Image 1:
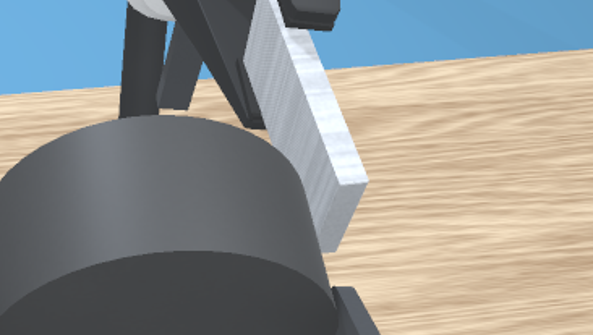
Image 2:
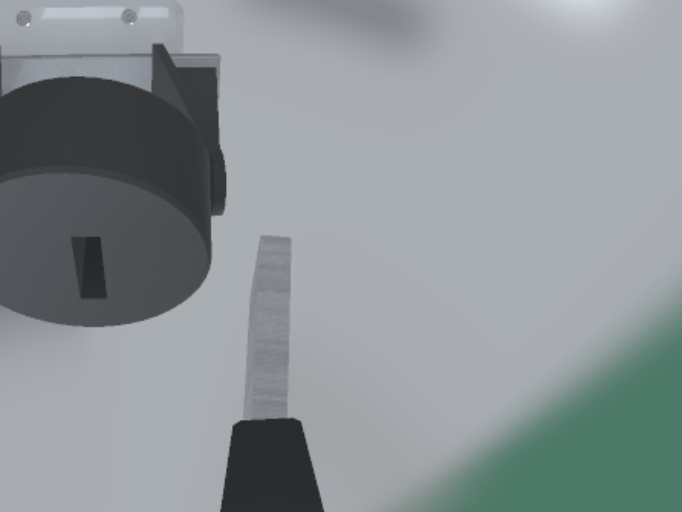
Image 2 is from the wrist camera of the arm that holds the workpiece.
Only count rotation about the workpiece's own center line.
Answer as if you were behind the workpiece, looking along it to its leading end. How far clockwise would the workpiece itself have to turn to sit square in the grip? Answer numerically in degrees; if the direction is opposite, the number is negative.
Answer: -7
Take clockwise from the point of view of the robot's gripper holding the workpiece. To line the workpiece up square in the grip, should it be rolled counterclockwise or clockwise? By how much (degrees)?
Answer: Counterclockwise, 7°
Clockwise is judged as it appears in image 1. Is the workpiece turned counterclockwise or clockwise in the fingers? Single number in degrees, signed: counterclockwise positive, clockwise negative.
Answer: 7
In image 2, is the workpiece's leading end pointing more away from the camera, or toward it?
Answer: Away
